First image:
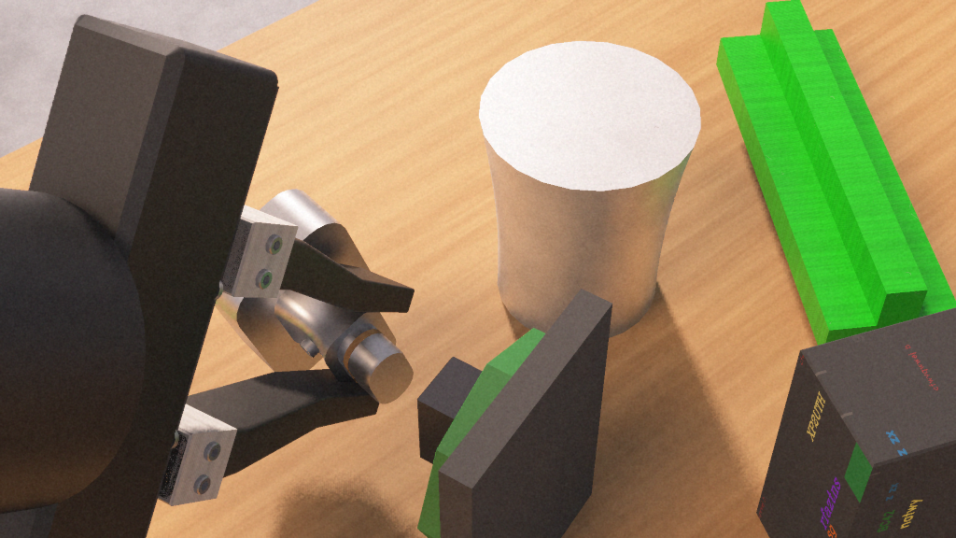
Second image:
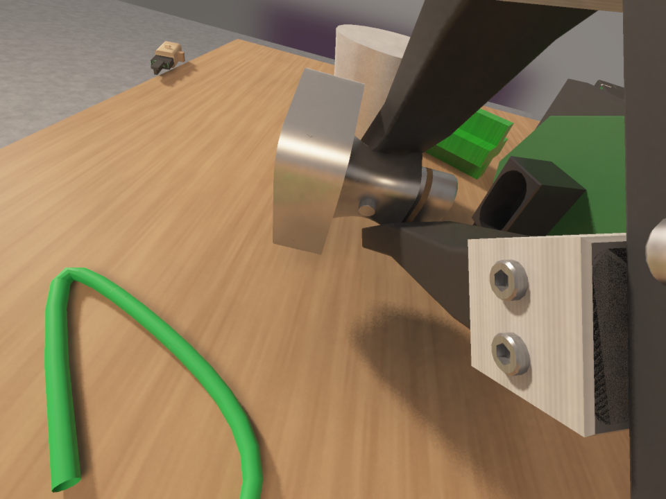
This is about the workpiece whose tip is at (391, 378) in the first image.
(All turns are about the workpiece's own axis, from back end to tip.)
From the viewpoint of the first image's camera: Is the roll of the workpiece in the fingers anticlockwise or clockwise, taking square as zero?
clockwise
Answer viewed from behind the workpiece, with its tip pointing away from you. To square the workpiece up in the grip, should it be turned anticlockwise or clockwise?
clockwise
